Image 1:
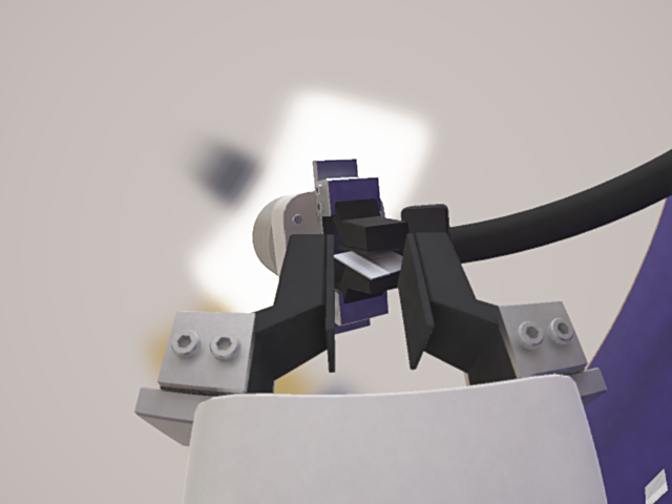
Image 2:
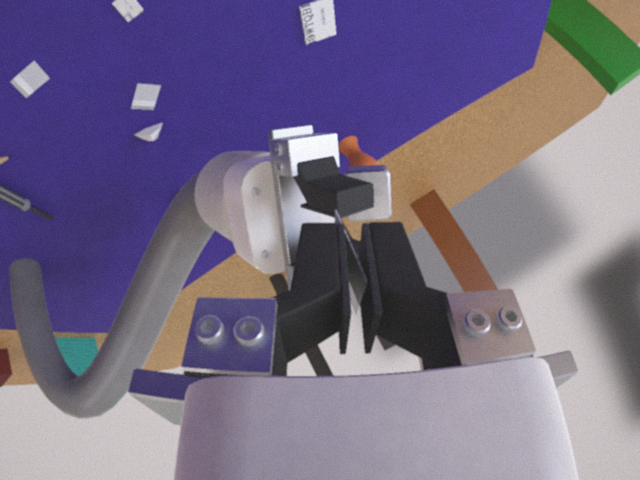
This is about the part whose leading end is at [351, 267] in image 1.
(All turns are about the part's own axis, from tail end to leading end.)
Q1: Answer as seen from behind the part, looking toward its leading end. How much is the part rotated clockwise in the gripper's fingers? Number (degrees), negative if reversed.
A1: -18

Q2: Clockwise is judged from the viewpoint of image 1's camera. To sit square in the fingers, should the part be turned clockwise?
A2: no

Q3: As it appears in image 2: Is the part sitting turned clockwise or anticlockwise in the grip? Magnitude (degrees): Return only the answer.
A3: anticlockwise, 18 degrees
